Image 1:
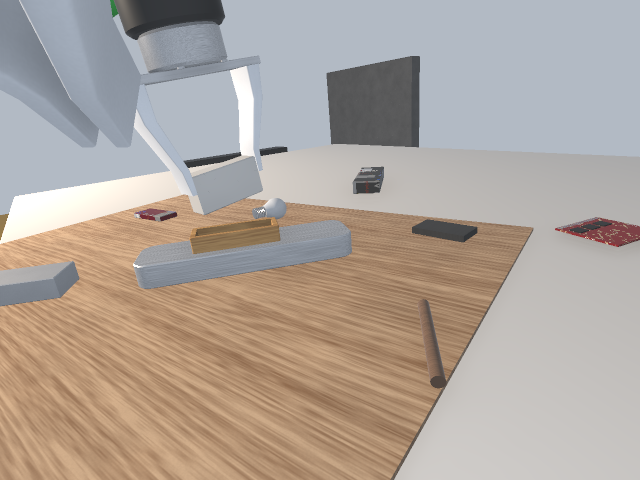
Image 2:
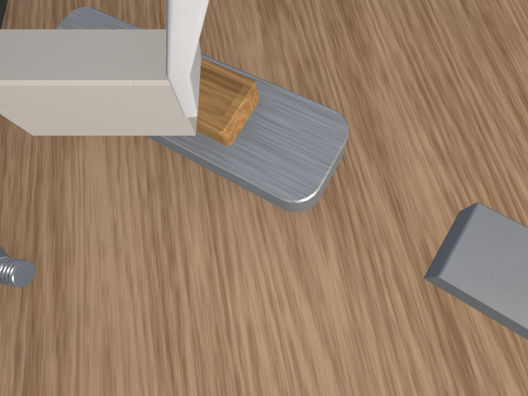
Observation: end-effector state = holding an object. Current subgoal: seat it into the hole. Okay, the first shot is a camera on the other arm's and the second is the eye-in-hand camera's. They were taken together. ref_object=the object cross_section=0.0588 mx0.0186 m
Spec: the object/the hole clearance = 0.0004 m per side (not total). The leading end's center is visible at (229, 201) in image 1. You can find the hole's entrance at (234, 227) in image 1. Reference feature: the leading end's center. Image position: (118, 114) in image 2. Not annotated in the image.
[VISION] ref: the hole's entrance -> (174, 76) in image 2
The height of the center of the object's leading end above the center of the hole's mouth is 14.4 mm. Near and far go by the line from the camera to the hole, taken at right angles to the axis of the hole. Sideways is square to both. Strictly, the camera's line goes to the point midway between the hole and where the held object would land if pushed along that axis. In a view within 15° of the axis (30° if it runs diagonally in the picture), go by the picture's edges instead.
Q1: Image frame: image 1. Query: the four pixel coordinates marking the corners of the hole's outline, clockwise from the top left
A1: (197, 229), (270, 218), (273, 225), (195, 236)
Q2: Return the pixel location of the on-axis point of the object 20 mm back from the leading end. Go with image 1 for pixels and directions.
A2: (223, 179)
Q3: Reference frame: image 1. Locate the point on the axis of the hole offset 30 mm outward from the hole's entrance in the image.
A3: (228, 189)
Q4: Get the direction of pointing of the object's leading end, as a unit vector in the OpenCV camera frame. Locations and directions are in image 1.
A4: [0.19, 0.89, 0.41]
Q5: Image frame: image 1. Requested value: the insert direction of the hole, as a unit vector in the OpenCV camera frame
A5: [0.09, 0.94, 0.34]
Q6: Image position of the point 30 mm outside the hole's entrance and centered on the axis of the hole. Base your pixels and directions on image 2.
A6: (140, 20)
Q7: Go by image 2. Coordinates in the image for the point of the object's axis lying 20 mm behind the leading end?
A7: (90, 80)
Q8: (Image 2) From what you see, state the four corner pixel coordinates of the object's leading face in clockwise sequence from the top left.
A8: (46, 94), (196, 94), (193, 134), (38, 134)
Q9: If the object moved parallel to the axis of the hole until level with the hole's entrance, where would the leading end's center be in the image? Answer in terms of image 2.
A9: (138, 132)
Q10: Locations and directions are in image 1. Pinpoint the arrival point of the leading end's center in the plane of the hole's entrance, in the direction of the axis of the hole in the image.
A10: (232, 217)
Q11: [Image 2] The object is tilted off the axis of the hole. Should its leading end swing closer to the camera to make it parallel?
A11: yes
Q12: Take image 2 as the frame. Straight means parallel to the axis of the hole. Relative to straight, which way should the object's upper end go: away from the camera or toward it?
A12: Its upper end should go away from the camera.
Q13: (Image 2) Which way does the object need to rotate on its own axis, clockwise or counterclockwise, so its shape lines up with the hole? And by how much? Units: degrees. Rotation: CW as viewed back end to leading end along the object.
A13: 30 degrees clockwise
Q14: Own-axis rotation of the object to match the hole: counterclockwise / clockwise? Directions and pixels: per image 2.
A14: clockwise
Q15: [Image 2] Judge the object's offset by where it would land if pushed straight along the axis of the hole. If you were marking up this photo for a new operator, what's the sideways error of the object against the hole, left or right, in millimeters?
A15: Left, 27 mm
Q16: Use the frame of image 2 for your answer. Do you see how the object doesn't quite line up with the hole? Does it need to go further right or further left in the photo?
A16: It needs to go further right.
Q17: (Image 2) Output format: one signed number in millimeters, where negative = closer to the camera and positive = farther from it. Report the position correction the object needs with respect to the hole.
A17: 12
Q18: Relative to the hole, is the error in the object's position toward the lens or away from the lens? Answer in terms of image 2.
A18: Toward the lens
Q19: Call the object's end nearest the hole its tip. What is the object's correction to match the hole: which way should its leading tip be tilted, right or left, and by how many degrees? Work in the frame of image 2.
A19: Right, 5 degrees
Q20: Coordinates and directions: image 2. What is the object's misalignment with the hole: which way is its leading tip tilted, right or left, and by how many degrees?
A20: Left, 5 degrees
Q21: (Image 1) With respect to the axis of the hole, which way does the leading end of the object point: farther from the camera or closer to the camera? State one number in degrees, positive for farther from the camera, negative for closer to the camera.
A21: 3
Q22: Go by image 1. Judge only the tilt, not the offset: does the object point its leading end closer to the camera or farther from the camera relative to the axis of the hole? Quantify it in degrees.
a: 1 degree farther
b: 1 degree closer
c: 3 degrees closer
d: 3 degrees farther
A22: d
